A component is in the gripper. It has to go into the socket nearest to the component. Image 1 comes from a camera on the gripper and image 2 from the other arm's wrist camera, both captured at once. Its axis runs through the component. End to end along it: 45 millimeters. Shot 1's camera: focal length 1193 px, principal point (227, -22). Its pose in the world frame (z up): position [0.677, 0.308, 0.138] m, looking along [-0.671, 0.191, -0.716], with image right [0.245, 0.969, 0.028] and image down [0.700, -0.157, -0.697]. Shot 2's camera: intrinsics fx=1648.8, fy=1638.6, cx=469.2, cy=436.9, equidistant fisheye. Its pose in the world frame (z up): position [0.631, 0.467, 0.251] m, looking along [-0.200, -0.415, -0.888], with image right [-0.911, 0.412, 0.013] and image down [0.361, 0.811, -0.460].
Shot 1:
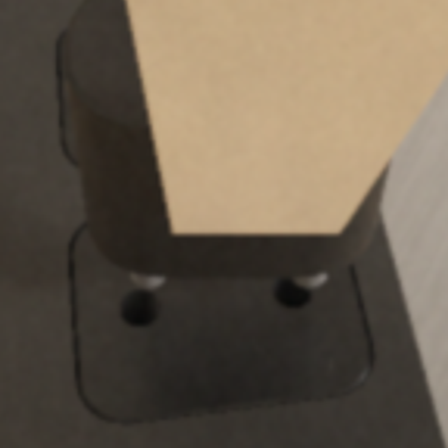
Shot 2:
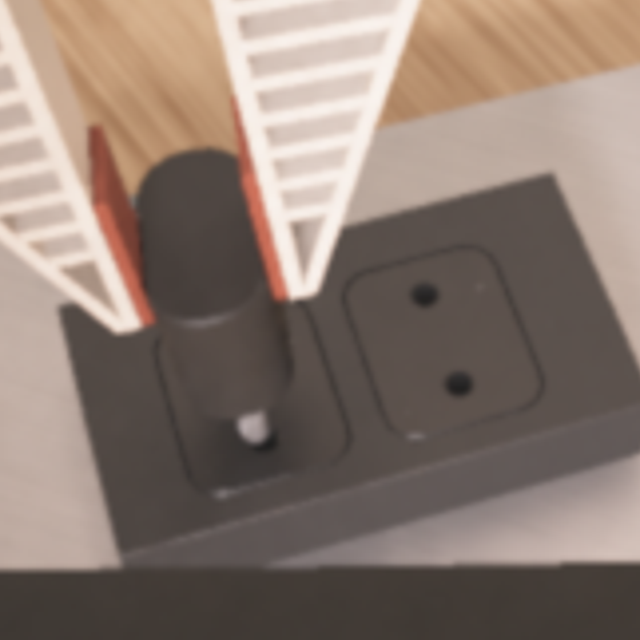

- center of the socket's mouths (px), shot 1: (216, 298)
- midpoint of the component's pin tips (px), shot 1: (228, 272)
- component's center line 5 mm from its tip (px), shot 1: (229, 252)
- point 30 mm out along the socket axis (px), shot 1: (223, 154)
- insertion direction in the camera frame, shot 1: [-0.03, 0.70, 0.72]
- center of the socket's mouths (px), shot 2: (250, 392)
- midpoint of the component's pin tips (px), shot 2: (249, 382)
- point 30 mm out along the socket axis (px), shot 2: (230, 299)
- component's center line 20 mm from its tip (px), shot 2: (228, 320)
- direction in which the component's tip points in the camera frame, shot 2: [0.05, 0.46, 0.89]
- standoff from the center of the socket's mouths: 5.7 mm
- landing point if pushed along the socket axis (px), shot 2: (252, 398)
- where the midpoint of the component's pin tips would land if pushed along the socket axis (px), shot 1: (227, 296)
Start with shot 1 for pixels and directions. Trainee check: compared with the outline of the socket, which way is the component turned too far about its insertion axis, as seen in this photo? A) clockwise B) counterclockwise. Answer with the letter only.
A
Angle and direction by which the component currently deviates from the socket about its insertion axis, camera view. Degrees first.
8° clockwise
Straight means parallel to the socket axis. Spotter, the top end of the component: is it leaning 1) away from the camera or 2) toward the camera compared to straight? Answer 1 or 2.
2
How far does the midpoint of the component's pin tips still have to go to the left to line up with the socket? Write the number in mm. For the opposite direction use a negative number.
1.2
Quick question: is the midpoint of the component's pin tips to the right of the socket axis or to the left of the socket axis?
right
